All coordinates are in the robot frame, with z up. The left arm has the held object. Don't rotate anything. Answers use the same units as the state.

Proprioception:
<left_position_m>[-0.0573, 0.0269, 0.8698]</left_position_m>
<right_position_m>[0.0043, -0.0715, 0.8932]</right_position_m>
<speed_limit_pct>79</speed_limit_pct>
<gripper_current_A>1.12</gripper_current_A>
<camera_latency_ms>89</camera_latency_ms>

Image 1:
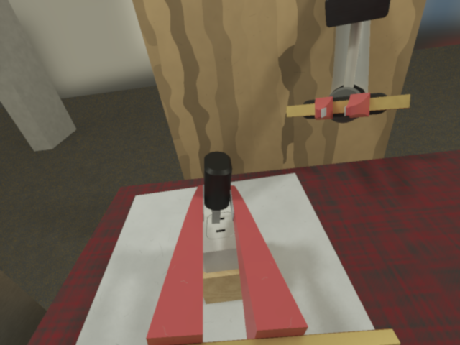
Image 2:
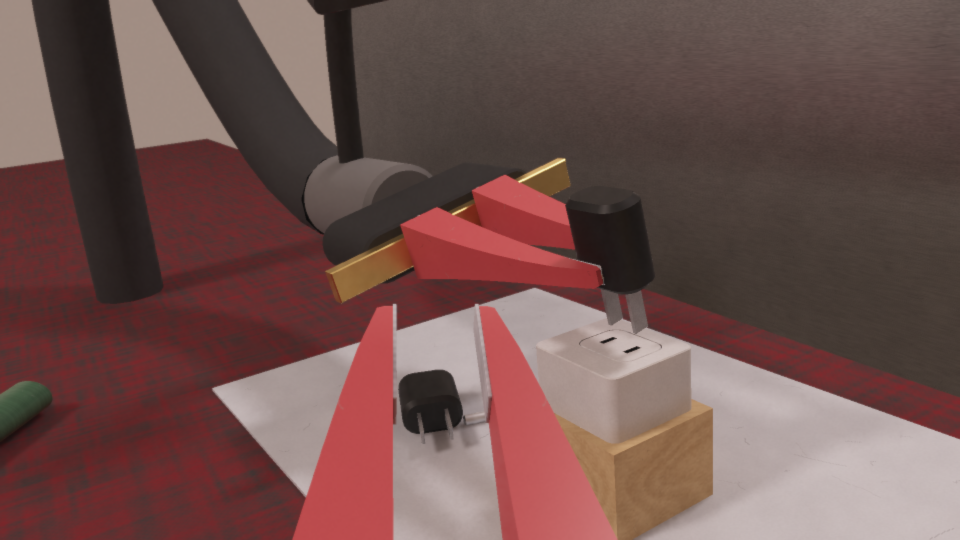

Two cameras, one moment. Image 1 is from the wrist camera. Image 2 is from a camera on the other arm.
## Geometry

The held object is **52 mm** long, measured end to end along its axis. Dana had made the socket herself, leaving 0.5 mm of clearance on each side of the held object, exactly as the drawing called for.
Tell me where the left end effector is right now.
[-0.0573, 0.0269, 0.8698]

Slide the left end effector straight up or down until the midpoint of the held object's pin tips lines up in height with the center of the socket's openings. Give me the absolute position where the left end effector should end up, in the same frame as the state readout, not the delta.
[-0.0573, 0.0269, 0.8627]

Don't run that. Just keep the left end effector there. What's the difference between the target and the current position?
[0.0000, 0.0000, 0.0000]
